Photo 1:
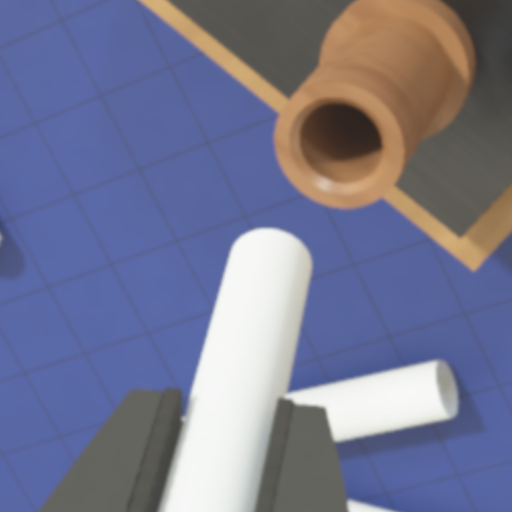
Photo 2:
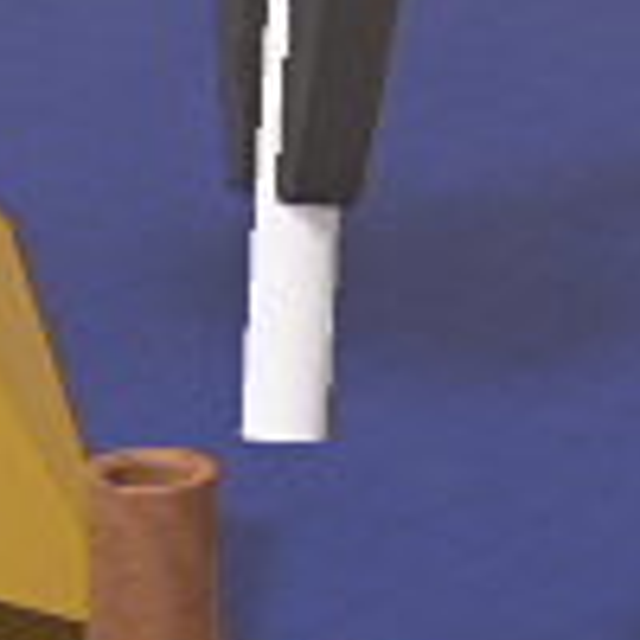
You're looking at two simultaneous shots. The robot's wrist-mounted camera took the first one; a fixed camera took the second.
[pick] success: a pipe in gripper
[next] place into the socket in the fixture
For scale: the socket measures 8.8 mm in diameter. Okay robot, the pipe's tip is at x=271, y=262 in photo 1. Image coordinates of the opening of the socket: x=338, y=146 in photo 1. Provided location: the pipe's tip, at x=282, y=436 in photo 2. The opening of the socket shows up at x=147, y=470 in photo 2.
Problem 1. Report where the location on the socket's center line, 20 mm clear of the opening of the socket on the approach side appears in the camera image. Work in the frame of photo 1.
x=277, y=230

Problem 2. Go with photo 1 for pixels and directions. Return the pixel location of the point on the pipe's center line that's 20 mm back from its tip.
x=239, y=396

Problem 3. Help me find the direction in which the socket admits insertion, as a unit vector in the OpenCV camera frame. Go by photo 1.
[0.28, -0.36, 0.89]

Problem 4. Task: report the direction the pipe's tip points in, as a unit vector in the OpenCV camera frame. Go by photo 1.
[0.11, -0.53, 0.84]

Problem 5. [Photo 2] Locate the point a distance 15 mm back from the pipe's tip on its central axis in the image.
x=292, y=289

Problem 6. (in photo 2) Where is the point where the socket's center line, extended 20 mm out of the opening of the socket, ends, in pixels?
x=141, y=283

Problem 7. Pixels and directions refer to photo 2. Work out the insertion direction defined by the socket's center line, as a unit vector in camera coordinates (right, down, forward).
[0.07, 0.94, 0.32]

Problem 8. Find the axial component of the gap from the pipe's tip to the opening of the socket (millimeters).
3.3

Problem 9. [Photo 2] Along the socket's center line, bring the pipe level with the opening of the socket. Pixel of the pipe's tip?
x=283, y=467

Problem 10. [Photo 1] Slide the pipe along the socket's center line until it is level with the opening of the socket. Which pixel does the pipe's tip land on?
x=281, y=248

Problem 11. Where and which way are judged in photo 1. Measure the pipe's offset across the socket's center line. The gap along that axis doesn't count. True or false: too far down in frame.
True

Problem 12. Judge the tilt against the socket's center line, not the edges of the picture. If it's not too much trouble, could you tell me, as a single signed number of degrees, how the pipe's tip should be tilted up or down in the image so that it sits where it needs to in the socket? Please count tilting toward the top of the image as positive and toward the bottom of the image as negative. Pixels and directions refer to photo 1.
-10°

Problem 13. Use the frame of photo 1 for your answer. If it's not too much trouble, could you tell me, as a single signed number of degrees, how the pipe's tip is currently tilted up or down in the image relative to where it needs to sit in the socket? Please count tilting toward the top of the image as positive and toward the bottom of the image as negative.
+10°
